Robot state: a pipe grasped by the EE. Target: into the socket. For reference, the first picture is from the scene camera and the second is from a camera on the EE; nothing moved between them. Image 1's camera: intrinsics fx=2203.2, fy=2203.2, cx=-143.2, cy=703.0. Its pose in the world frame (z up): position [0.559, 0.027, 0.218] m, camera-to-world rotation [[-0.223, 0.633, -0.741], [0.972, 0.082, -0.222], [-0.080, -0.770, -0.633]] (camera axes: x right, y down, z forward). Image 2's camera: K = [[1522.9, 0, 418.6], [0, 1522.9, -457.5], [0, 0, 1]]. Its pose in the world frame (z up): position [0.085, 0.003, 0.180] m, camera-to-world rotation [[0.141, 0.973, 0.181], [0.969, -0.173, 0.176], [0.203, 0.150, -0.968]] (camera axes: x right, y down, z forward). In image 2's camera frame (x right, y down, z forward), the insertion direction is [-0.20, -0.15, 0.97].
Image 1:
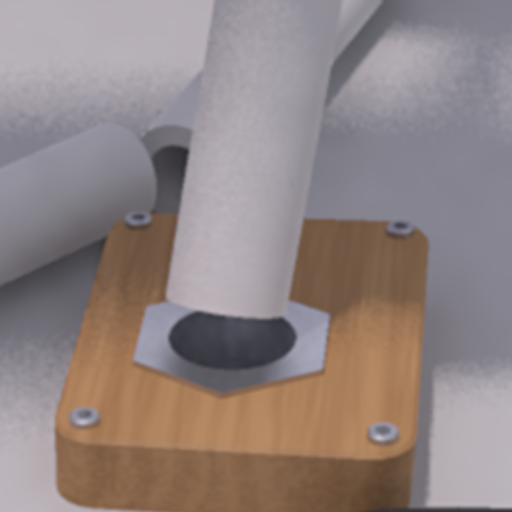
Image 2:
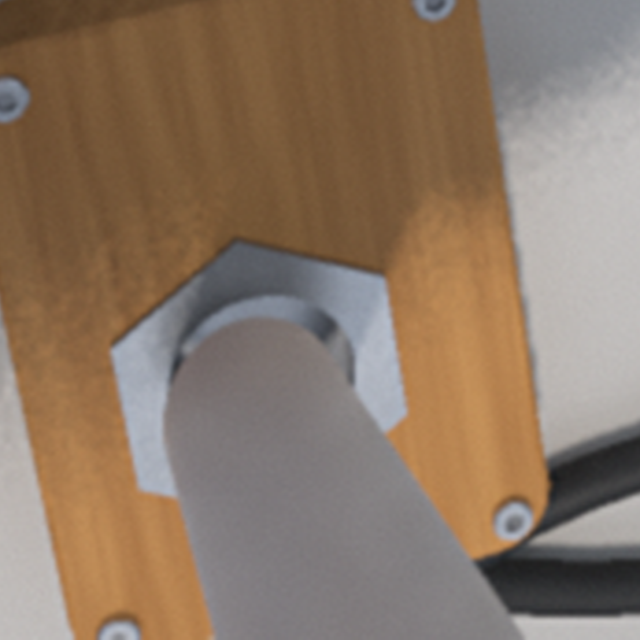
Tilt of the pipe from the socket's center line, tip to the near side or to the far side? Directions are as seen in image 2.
Far side

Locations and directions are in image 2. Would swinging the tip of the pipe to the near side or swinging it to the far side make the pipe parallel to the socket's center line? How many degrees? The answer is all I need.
21° to the near side

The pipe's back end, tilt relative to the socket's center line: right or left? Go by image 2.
Right

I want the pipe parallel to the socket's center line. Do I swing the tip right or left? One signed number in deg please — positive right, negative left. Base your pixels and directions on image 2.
6

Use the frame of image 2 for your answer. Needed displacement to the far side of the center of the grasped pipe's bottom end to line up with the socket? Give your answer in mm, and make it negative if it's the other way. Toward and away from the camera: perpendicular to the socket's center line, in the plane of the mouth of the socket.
0.7
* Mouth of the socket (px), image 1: (232,337)
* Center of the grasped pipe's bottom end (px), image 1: (225,304)
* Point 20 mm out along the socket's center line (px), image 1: (235,235)
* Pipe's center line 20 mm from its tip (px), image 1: (245,190)
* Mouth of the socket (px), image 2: (262,383)
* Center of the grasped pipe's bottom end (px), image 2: (255,416)
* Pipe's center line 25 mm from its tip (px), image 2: (291,495)
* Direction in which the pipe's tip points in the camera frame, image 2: [-0.25, 0.22, 0.94]
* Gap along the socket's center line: 6.0 mm
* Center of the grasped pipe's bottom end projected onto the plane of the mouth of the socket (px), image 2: (250,381)
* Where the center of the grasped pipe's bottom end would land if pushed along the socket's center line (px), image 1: (224,334)

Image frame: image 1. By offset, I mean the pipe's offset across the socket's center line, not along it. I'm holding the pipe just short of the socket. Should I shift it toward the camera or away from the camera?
I should shift it toward the camera.

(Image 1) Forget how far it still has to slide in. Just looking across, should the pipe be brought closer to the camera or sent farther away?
closer
